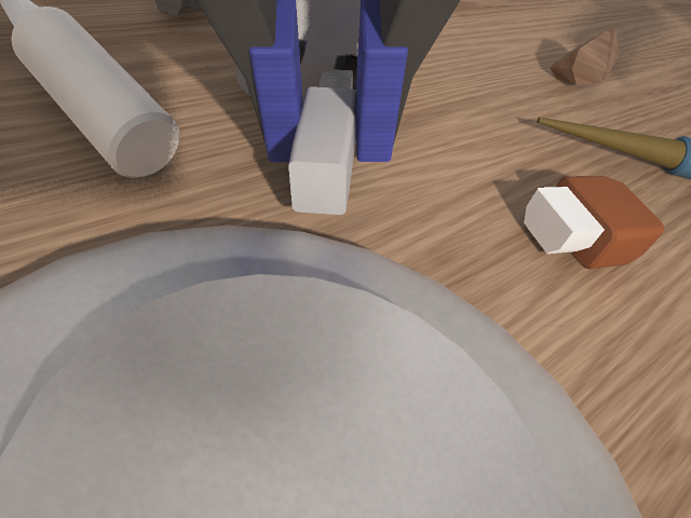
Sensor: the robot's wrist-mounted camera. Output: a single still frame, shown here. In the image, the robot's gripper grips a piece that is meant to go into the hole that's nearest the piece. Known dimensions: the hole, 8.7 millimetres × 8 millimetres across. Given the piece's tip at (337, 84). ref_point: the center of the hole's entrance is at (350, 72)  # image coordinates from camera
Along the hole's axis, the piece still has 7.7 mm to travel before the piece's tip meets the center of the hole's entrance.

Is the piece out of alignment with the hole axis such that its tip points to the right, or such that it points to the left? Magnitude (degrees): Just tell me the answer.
Right, 1°

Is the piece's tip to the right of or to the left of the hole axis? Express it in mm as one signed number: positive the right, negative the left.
-2.8

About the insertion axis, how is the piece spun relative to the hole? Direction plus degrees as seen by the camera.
CCW 14°

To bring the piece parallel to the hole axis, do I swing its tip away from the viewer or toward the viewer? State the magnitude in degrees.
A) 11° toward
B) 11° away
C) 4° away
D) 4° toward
C
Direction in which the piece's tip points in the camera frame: [0.09, -0.74, 0.66]
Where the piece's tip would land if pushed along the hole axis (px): (339, 69)
